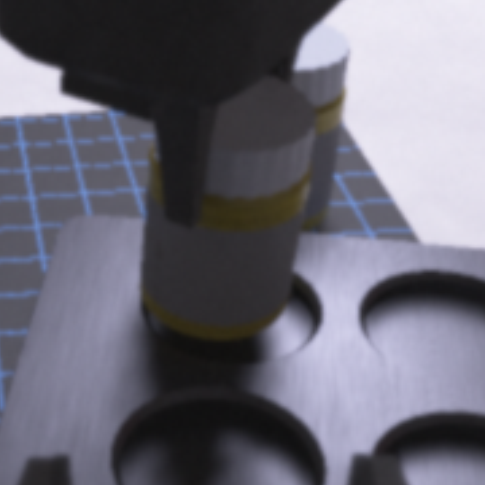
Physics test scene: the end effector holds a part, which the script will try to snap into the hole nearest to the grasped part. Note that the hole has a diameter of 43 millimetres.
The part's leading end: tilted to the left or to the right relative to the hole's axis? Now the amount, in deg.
Left, 2°

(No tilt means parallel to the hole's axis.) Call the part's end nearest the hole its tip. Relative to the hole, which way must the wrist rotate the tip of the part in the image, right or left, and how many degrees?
Right, 2 degrees

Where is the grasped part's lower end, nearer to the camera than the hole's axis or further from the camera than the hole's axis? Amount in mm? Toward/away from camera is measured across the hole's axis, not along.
Further, 1.7 mm

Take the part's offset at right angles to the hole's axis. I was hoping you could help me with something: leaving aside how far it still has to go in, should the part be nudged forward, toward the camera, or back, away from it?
forward

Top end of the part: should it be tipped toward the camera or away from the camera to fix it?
away

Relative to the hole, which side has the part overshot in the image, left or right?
Left
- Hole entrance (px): [231, 304]
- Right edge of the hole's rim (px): [315, 311]
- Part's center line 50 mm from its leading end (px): [234, 127]
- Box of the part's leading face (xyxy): [146, 254, 278, 339]
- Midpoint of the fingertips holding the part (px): [223, 179]
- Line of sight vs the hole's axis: 53°
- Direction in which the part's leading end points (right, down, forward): [-0.05, 0.76, 0.64]
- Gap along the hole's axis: 1.1 mm
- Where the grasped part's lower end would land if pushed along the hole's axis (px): [212, 298]
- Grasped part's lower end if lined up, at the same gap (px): [231, 300]
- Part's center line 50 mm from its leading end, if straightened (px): [227, 122]
